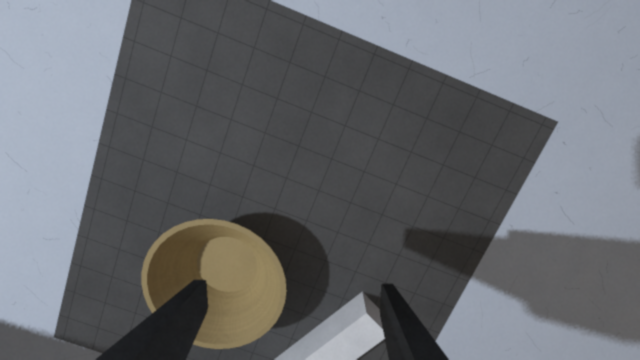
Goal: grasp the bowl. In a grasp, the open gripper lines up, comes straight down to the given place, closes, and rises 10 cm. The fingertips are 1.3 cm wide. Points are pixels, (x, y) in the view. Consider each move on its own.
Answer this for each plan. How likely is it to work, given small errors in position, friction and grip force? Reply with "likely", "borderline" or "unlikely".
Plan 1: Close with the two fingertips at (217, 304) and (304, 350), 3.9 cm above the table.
unlikely
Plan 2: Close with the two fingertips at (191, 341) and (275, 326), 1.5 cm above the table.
unlikely
